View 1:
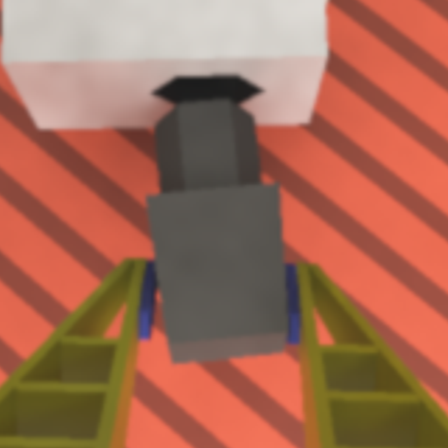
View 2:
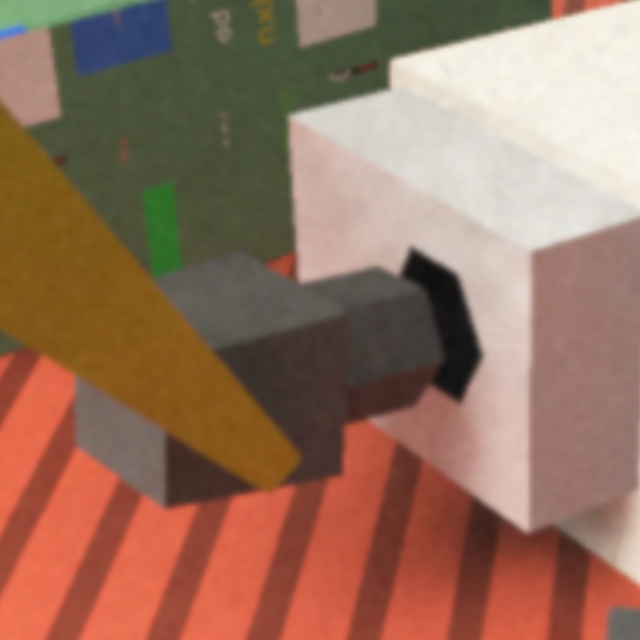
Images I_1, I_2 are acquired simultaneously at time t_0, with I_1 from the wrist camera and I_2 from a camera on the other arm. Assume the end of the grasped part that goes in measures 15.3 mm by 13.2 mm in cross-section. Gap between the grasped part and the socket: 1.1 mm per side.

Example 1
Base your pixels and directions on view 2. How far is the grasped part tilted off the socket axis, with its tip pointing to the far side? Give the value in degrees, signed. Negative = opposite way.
7

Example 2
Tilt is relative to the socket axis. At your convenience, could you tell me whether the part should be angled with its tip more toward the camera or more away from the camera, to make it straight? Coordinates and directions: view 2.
Toward

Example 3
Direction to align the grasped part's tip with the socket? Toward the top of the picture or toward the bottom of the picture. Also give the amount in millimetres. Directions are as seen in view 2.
0.2 mm down

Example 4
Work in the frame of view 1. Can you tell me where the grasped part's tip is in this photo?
(204,118)

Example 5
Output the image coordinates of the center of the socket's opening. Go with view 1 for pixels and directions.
(207,91)

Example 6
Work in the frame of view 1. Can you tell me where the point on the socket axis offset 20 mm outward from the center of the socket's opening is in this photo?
(210,221)

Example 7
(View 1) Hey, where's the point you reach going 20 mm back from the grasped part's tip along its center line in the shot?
(217,245)

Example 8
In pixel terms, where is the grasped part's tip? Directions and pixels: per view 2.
(401,335)

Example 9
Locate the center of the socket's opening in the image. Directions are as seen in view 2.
(435,325)

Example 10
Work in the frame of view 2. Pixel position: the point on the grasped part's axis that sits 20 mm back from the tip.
(246,374)

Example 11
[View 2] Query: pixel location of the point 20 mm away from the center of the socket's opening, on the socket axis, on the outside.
(276,377)

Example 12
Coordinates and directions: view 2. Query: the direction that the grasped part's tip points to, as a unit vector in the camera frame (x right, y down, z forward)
[0.75, -0.31, 0.58]

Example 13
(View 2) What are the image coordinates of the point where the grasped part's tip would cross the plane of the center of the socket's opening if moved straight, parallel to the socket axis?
(432,325)

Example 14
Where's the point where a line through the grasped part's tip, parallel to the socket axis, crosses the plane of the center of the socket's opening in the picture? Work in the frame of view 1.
(203,92)

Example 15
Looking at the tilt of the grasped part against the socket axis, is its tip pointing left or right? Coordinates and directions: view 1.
Left
